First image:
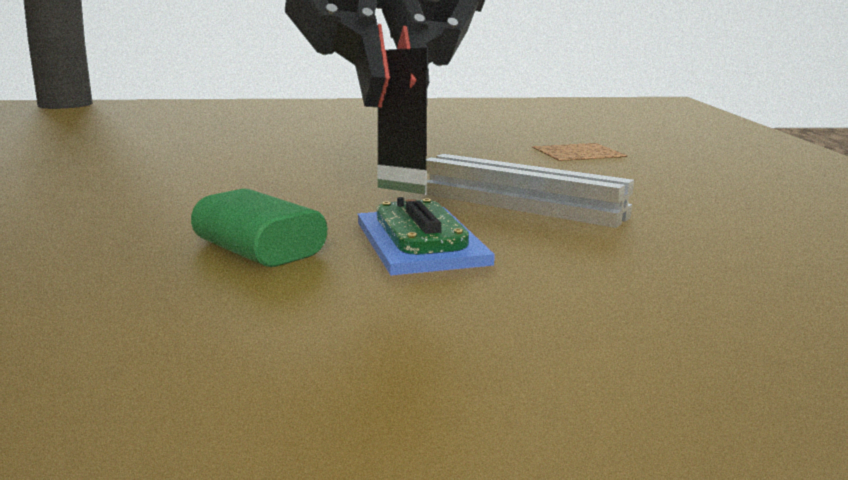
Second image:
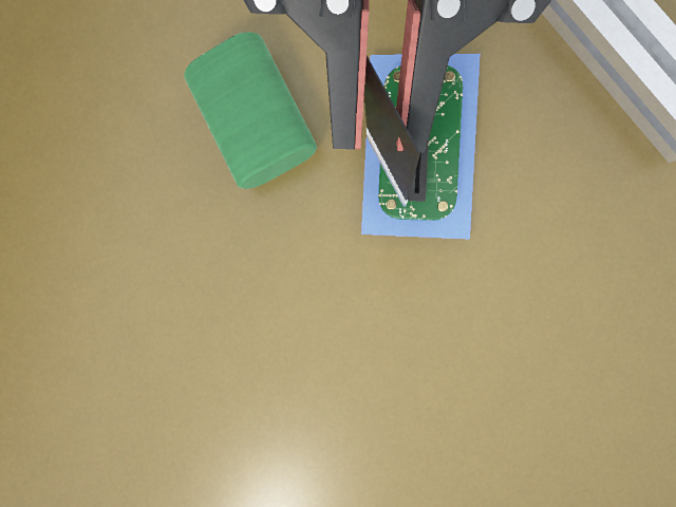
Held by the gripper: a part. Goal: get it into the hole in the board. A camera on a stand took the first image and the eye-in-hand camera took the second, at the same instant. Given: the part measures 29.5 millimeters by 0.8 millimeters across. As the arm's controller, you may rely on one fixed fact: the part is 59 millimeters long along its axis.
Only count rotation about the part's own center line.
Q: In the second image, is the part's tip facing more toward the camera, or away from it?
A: Away
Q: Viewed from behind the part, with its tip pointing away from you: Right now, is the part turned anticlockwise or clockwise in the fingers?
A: Anticlockwise
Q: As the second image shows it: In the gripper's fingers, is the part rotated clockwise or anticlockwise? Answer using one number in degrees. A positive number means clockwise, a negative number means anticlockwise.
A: -30
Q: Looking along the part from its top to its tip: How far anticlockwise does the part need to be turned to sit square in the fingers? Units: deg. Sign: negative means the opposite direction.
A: -30
